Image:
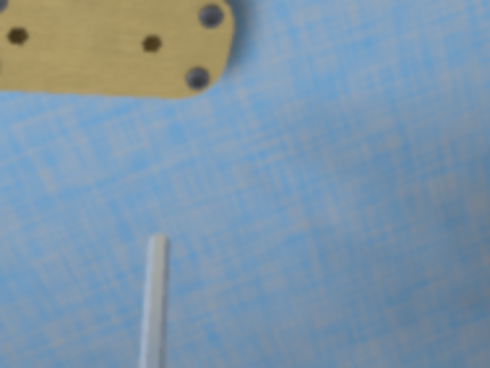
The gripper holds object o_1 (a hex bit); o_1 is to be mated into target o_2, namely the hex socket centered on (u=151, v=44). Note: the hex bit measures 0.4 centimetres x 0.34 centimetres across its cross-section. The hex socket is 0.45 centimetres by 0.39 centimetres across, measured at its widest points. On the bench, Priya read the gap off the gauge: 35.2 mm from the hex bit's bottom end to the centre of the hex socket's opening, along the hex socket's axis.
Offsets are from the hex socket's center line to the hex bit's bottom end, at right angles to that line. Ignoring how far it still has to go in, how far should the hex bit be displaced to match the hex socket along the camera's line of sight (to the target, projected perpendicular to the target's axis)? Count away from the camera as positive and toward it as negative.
-19 mm
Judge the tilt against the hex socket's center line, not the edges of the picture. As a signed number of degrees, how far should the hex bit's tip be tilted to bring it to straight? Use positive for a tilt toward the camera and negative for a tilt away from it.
+3°
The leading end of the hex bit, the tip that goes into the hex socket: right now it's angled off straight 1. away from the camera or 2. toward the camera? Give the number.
1
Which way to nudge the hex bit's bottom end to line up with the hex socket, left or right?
right
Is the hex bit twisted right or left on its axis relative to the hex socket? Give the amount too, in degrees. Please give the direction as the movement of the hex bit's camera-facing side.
Can't tell exactly from this view: somewhere between 37° left and 1° left. I'd look again from closer, or from another side.
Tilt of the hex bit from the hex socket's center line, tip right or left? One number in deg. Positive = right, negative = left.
12
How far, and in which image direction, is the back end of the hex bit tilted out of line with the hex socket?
12° to the left
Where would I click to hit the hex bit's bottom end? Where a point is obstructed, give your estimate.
(159, 240)
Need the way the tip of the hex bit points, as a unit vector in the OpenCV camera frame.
[0.01, -0.47, 0.88]
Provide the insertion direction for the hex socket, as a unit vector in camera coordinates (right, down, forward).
[-0.21, -0.46, 0.86]
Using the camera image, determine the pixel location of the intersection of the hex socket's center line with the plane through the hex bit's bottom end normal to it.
(186, 143)
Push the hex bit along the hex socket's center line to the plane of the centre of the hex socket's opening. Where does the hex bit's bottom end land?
(129, 131)
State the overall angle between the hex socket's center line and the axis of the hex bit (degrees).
12
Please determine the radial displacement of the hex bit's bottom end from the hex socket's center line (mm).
21
